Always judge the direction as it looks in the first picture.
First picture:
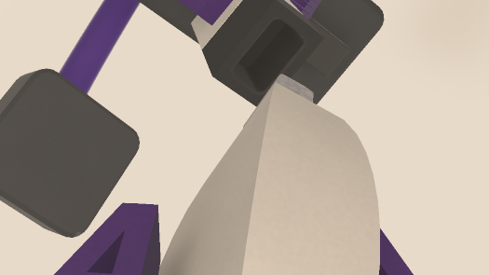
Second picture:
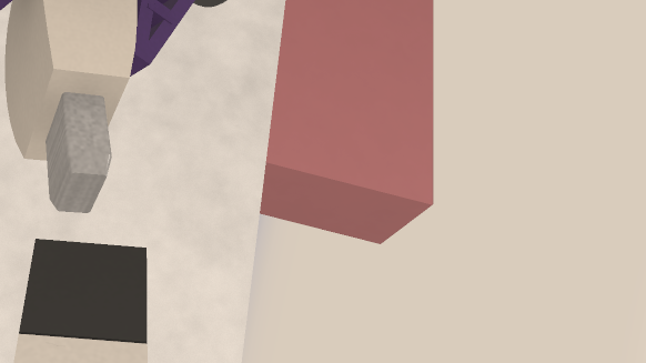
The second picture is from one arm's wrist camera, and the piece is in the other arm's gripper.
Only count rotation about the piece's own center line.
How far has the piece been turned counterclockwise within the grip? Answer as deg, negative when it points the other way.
-26
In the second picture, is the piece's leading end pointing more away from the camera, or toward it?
toward
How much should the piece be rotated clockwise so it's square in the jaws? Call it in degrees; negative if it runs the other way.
-26
